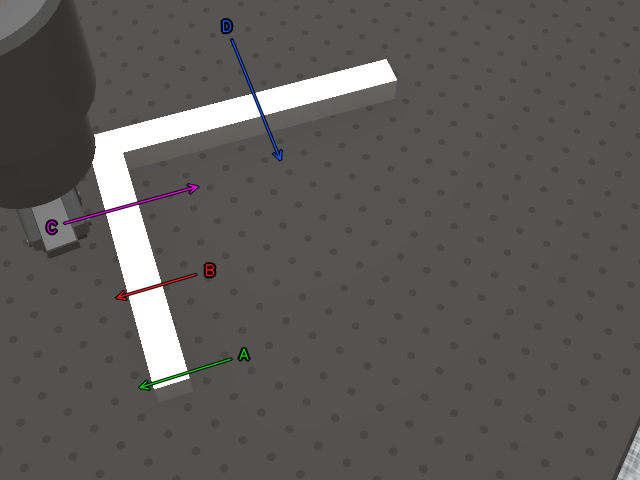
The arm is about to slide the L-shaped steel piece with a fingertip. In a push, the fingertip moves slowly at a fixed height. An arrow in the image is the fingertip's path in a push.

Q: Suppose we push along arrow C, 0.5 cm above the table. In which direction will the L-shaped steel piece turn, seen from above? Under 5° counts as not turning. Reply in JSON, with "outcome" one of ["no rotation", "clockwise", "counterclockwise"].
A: {"outcome": "no rotation"}
